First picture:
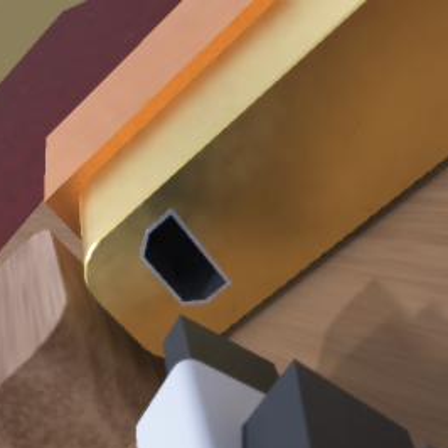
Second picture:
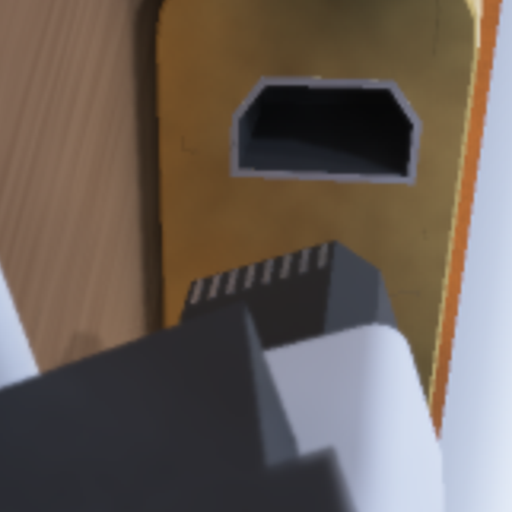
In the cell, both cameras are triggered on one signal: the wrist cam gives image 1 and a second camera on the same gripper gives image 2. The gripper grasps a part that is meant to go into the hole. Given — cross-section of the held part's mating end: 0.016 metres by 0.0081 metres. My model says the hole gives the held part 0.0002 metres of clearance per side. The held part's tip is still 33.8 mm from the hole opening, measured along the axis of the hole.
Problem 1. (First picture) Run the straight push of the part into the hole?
No. Tilt the part's tail end 2° away from the camera, pivoting on its tip. Turn it 20° clockwise, as seen from its tail end. Then guide it straight in.
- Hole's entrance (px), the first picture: (181, 264)
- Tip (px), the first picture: (213, 361)
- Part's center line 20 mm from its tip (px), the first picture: (236, 441)
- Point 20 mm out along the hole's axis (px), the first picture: (199, 317)
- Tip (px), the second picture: (278, 305)
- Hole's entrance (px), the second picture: (324, 130)
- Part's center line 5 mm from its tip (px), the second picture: (272, 339)
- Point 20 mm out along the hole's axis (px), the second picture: (299, 224)
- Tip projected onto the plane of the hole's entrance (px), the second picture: (325, 130)
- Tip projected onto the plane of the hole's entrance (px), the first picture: (181, 264)
